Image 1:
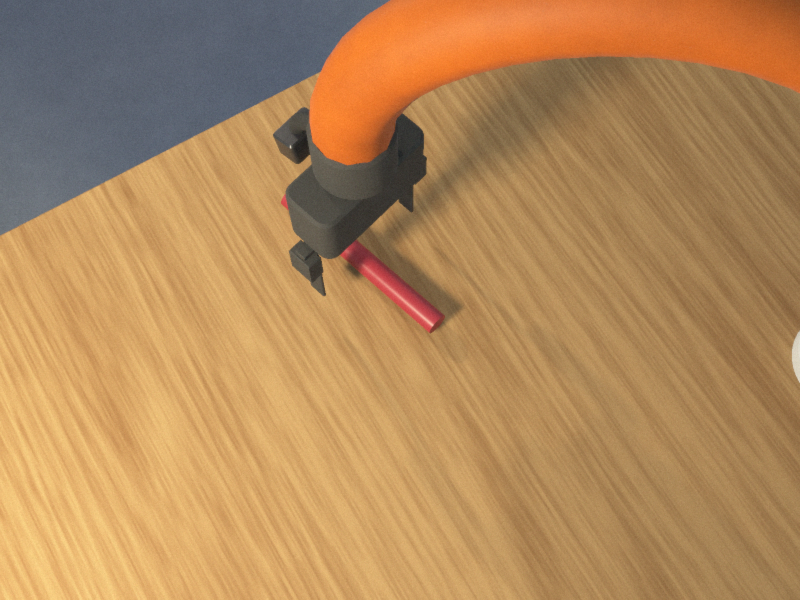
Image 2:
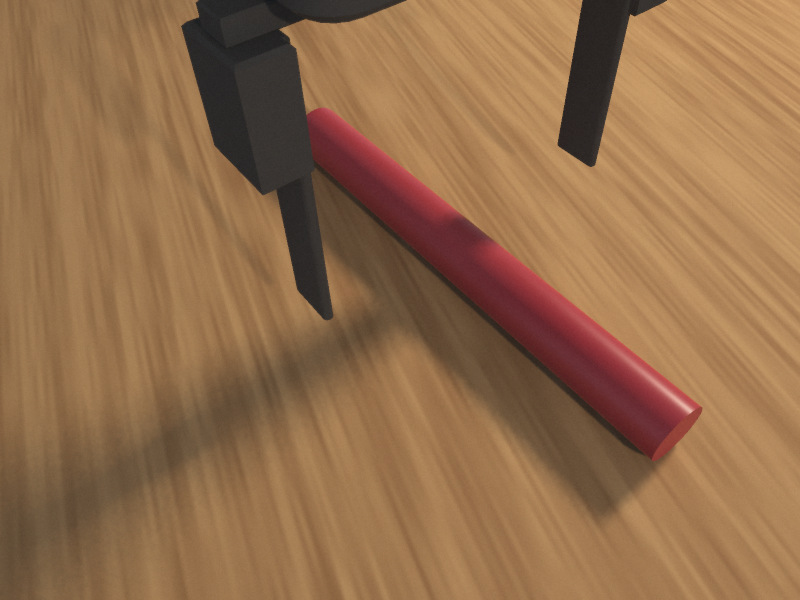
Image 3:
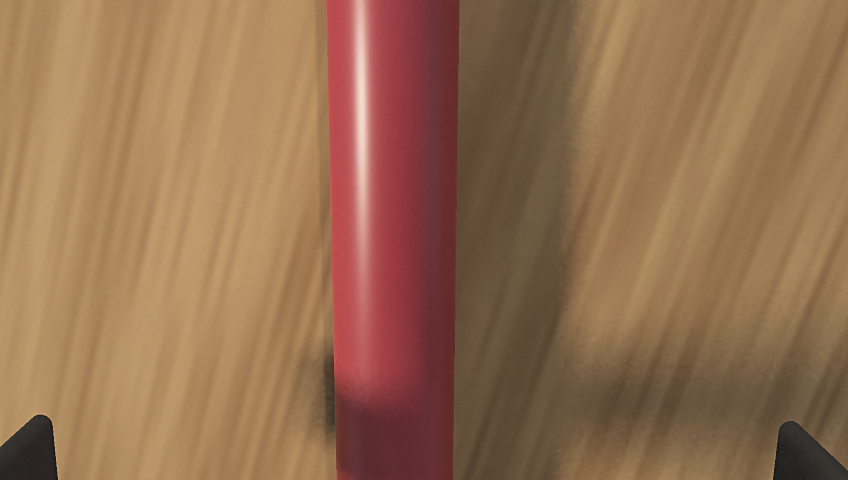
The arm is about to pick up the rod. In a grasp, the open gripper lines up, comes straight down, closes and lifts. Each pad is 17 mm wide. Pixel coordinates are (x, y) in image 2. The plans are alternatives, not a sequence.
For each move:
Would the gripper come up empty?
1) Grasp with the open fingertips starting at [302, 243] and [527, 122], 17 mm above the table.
Yes.
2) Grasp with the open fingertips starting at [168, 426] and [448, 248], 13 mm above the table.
Yes.
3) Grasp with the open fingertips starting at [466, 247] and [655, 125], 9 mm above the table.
Yes.
